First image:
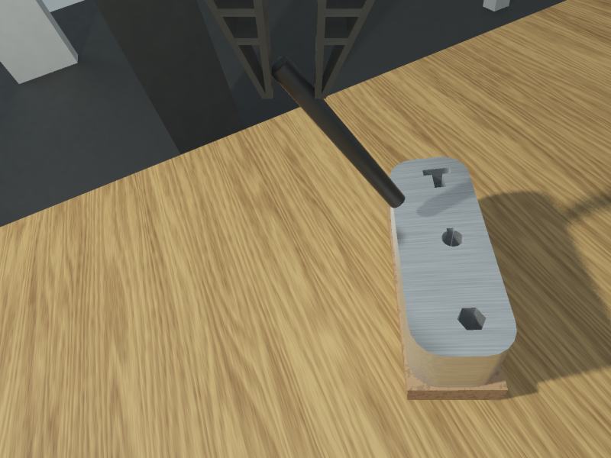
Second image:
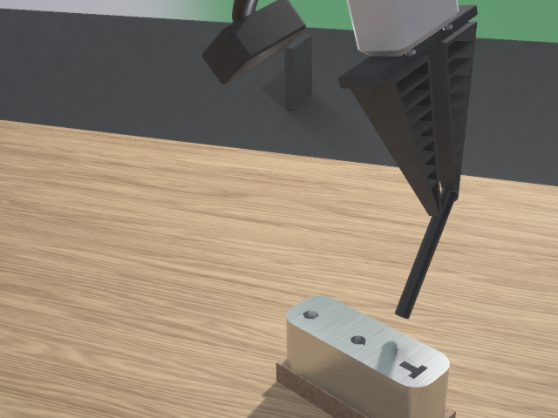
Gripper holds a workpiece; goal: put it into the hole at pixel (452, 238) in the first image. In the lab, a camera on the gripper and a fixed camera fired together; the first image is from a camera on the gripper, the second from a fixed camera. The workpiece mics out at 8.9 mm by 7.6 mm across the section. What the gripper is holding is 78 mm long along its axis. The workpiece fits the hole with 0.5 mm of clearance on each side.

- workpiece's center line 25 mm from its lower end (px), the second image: [416, 275]
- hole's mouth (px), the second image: [358, 340]
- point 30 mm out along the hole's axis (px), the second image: [359, 296]
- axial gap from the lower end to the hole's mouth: 12.1 mm
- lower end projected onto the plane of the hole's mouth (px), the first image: [397, 219]
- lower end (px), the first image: [397, 201]
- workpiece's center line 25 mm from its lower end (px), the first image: [366, 165]
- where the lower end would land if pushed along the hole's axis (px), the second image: [399, 333]
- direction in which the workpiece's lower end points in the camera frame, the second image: [-0.34, 0.94, 0.10]
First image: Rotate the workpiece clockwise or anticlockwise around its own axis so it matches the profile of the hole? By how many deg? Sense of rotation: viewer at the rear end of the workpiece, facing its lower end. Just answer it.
3 degrees clockwise
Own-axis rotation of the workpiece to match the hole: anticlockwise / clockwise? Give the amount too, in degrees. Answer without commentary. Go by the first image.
3 degrees clockwise
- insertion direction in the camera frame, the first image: [0.19, 0.62, 0.76]
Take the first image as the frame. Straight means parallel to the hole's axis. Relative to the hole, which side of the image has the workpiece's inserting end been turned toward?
Right
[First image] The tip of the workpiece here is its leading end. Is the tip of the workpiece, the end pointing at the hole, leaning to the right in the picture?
Yes
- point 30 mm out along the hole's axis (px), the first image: [460, 189]
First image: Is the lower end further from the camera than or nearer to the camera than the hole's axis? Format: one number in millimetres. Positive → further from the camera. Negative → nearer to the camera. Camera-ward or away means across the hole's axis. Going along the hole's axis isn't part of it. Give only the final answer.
8.7
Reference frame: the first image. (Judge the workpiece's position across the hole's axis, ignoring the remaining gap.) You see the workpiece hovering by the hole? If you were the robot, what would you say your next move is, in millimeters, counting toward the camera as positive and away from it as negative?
+8.7 mm
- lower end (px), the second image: [400, 315]
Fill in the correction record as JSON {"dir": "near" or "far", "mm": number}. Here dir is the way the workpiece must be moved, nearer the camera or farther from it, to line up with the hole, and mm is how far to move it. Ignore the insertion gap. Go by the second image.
{"dir": "near", "mm": 9.5}
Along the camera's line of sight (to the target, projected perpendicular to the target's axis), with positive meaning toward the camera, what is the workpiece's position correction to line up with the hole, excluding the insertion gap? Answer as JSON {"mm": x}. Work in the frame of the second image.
{"mm": 9.5}
